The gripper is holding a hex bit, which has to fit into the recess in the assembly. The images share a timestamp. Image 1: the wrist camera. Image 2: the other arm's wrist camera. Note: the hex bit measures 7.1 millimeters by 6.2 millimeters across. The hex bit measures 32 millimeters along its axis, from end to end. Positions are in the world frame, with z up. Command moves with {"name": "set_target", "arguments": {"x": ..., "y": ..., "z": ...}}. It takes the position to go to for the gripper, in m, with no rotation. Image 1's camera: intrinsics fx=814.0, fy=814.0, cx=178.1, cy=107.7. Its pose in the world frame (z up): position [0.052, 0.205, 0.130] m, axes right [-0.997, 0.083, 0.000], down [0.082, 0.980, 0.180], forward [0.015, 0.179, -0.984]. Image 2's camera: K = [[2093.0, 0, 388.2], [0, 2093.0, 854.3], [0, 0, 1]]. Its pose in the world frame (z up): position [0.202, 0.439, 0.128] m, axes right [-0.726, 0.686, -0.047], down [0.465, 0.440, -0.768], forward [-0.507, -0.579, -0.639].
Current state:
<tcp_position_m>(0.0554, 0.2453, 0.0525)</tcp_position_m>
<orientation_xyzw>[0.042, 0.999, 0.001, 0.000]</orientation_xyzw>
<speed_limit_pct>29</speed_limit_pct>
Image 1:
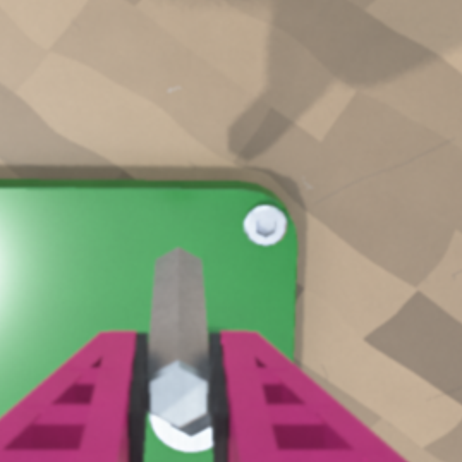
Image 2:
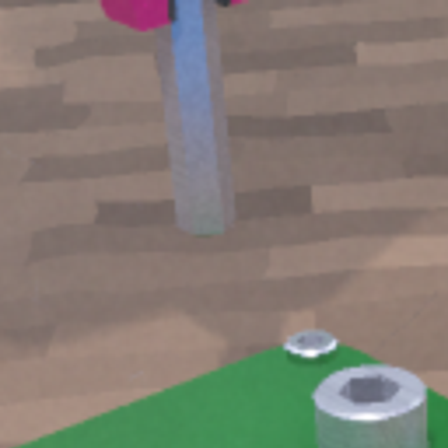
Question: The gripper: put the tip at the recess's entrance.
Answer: {"name": "set_target", "arguments": {"x": 0.0558, "y": 0.2734, "z": 0.0408}}

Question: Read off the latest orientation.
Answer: [0.042, 0.999, 0.001, 0.000]
